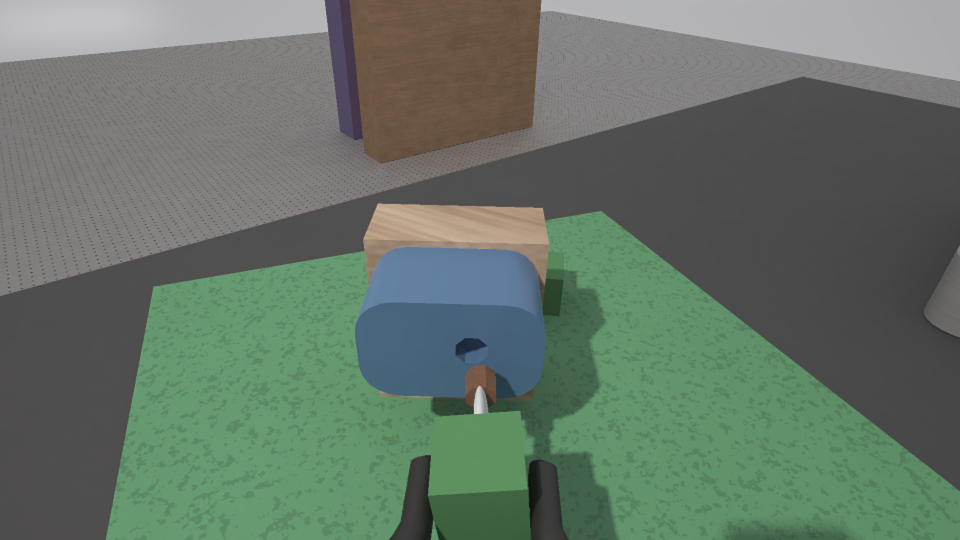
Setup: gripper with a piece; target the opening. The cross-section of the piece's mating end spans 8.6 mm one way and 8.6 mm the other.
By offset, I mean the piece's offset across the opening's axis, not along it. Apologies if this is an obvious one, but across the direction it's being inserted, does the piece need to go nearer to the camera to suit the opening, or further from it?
nearer

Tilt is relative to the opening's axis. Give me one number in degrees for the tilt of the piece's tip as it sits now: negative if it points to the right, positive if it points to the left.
+2°

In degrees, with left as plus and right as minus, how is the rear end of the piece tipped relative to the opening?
-2°

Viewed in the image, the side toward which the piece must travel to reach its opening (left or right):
Left

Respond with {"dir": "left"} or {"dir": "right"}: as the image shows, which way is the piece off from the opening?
{"dir": "right"}
